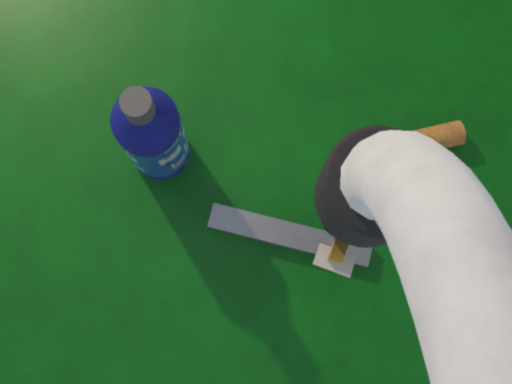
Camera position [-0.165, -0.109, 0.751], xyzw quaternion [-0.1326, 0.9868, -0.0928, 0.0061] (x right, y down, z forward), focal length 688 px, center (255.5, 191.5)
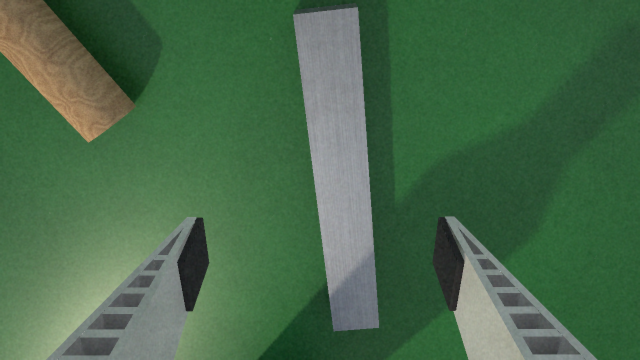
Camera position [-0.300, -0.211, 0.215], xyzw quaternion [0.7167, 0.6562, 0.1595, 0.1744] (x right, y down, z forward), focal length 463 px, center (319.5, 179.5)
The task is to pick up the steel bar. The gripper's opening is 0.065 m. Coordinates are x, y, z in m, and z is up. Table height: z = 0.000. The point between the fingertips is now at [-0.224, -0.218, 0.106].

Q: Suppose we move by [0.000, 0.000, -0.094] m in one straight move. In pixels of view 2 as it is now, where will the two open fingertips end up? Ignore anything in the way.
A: [250, 123] and [390, 123]

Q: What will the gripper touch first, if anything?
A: Nothing
